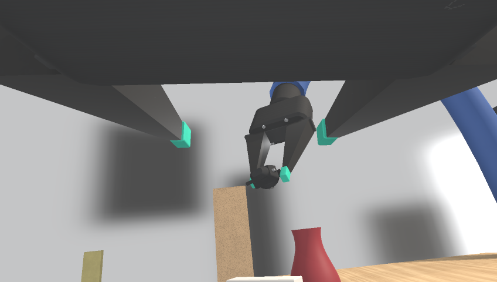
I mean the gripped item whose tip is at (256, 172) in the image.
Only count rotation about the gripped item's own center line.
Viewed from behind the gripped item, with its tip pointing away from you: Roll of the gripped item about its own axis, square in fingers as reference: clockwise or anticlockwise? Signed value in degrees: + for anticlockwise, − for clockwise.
-15

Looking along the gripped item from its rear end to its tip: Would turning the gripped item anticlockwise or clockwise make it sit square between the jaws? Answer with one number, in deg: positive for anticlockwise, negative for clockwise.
15
